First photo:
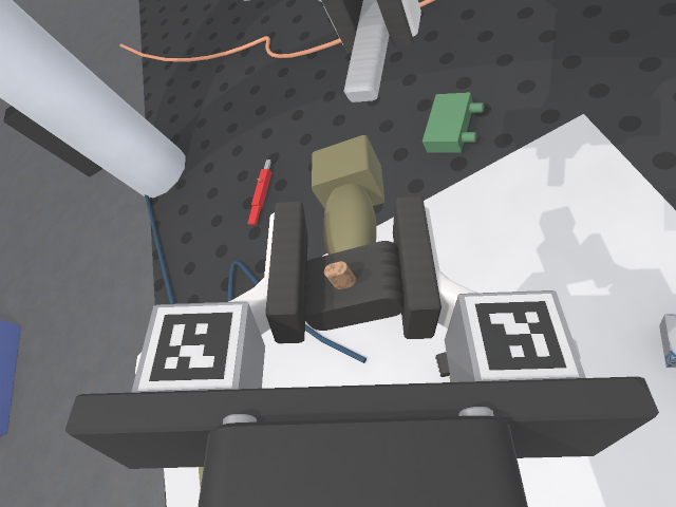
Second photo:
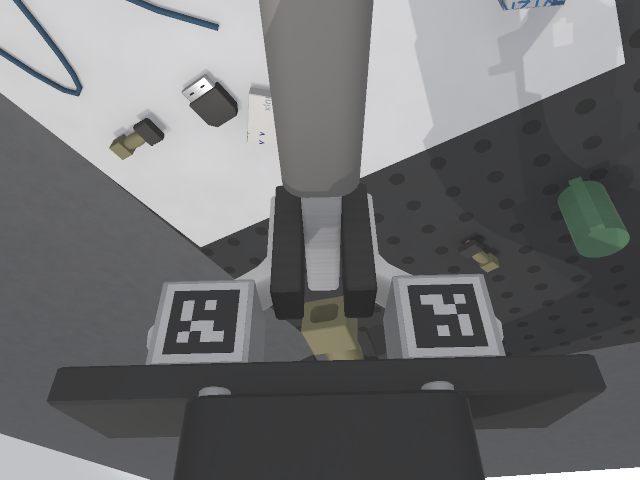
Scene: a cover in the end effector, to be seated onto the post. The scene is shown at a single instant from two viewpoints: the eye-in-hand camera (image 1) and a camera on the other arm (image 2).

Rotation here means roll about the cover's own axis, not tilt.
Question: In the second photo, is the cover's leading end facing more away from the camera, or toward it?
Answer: toward
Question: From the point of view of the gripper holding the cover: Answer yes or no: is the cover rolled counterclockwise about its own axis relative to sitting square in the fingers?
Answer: yes
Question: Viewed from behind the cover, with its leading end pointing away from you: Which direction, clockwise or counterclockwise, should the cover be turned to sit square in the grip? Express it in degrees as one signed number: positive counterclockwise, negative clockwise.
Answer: -20
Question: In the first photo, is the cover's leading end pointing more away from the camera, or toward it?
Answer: away
